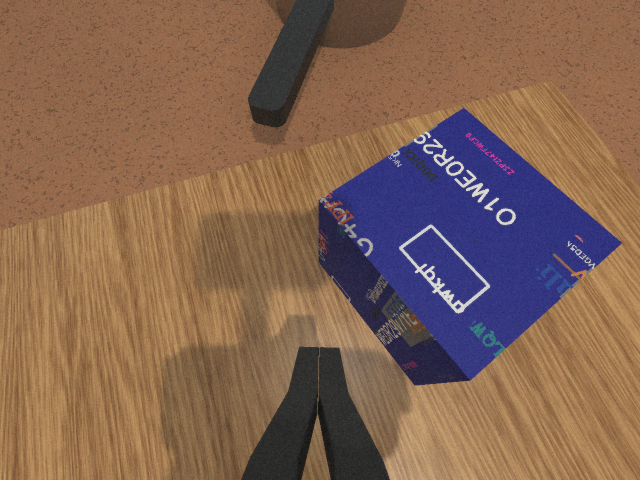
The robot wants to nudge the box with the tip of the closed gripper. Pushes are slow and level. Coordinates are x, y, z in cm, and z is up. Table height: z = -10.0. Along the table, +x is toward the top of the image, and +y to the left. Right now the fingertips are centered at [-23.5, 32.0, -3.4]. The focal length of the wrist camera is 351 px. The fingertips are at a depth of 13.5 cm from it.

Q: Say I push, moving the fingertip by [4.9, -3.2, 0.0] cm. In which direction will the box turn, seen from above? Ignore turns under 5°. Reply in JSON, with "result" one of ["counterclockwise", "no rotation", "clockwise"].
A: {"result": "clockwise"}

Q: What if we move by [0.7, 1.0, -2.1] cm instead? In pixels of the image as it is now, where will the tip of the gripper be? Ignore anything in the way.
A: [296, 346]

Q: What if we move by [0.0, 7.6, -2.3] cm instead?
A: [148, 363]

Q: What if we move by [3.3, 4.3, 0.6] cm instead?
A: [212, 270]

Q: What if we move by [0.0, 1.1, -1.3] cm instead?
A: [292, 361]

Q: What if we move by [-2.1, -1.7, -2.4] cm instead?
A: [359, 415]

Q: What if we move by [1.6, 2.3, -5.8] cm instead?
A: [277, 337]

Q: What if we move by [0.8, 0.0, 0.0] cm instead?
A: [318, 338]
